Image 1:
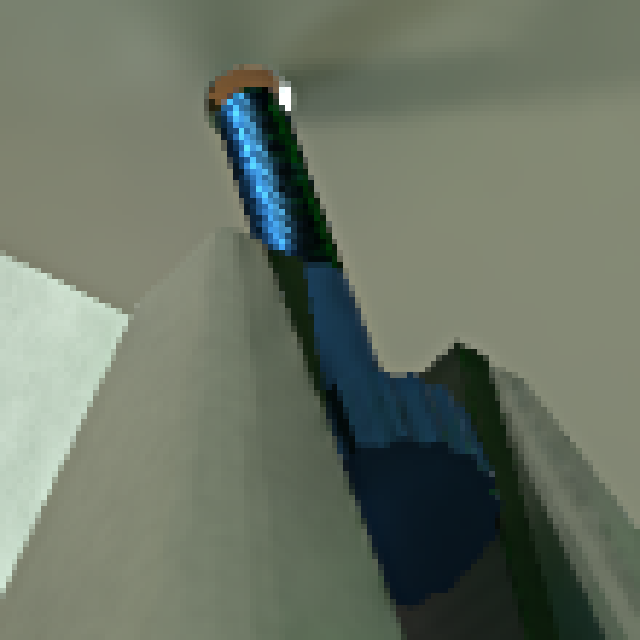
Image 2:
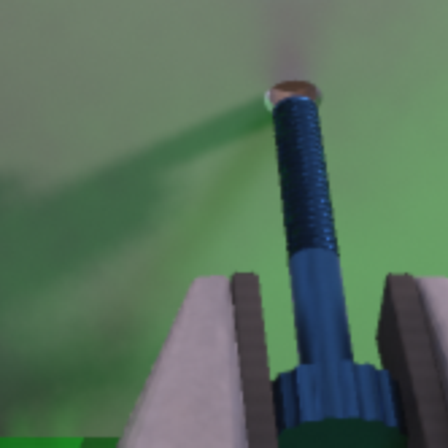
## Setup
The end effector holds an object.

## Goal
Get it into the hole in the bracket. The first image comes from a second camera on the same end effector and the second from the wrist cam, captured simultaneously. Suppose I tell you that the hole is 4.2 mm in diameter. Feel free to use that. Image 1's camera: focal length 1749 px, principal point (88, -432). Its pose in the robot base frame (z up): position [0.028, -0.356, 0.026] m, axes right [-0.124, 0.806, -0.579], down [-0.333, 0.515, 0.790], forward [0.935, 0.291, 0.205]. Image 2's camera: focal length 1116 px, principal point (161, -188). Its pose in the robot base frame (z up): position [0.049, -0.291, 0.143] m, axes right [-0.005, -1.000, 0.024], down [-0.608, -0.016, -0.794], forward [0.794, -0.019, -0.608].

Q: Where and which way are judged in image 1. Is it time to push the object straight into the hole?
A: Yes. It's lined up and straight, so push it straight in.
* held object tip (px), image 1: (251, 114)
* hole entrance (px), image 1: (247, 102)
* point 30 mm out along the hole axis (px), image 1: (401, 557)
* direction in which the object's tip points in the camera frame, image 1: [-0.12, -0.33, 0.94]
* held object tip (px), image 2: (294, 109)
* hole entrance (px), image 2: (293, 99)
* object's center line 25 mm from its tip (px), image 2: (332, 411)
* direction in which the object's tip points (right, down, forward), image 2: [-0.01, -0.61, 0.79]
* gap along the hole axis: 1.1 mm
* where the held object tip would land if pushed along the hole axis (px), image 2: (293, 98)
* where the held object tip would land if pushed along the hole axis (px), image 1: (247, 102)

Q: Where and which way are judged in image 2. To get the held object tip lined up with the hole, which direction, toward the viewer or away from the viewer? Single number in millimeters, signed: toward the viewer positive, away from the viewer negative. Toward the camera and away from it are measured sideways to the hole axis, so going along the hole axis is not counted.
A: 0.0
